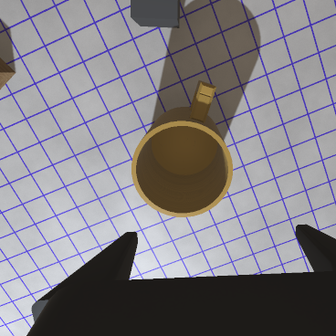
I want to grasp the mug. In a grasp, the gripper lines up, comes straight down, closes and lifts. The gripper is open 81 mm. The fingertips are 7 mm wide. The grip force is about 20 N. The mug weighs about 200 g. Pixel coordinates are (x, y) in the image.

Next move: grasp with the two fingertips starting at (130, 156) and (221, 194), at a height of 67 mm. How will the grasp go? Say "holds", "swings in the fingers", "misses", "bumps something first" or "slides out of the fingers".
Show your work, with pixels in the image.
Way in: clear.
The fingers overlap it by 22 mm from their tips.
Width at the pads: 72 mm
Once gripped, the pads press on it about 10° from head-on.
Weight: about 200 g
Center of mass: (185, 146), 19 mm horizontally from the middle of where it's gripped
The pads can hold that.
Answer: holds
